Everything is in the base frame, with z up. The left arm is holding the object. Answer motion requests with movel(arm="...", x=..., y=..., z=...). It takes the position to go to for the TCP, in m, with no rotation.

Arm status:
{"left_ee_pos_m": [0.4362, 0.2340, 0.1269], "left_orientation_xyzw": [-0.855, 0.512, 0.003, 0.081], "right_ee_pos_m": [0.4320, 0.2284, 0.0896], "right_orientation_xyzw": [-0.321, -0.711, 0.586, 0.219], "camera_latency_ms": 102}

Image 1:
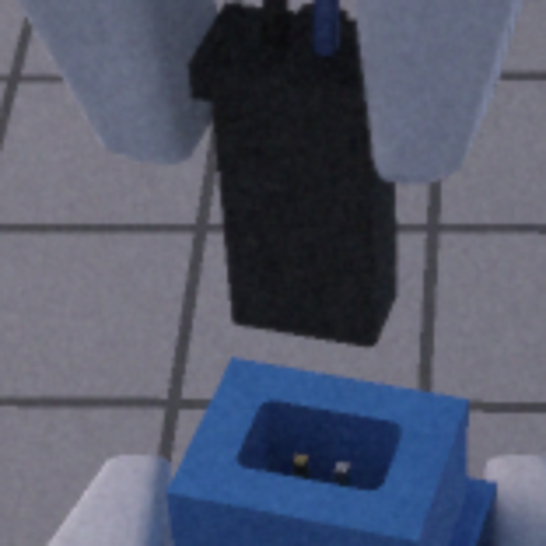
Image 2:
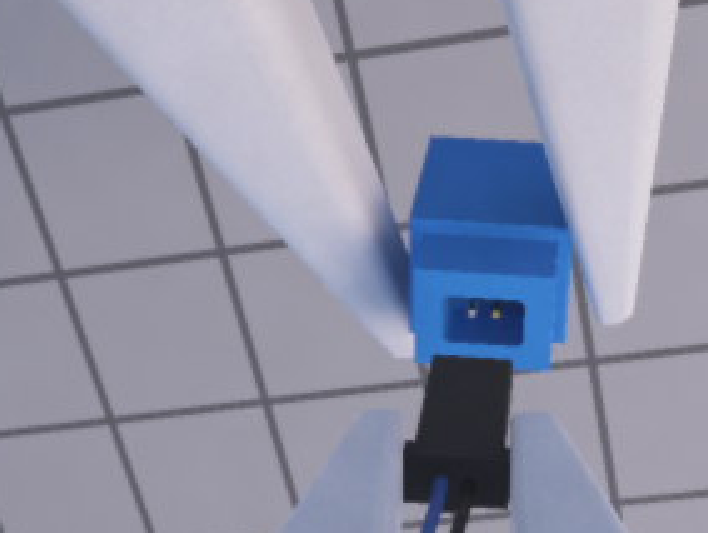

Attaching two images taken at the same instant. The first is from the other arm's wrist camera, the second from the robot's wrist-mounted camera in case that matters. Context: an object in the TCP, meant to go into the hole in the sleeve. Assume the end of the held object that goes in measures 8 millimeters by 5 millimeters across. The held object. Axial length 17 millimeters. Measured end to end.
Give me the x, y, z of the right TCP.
[0.4320, 0.2284, 0.0896]
